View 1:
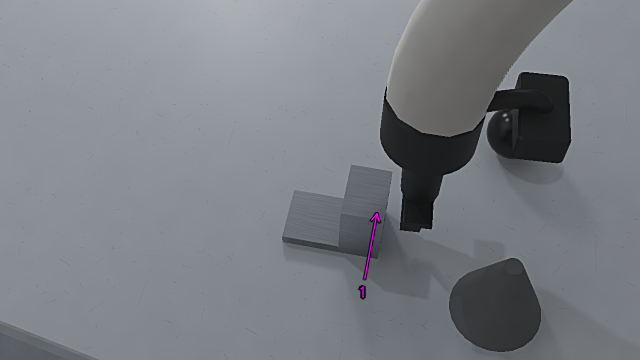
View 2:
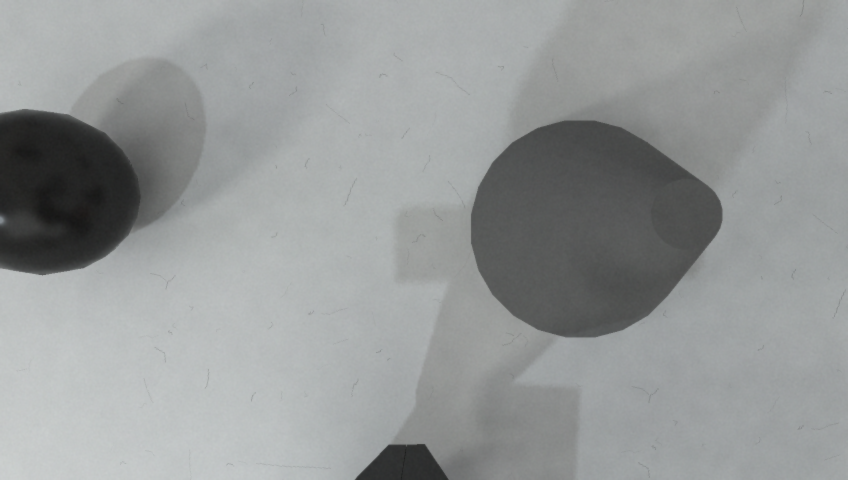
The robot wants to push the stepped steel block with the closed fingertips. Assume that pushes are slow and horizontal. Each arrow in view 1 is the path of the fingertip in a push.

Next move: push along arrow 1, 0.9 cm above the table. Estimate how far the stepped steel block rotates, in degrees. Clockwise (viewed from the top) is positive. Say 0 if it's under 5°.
-44
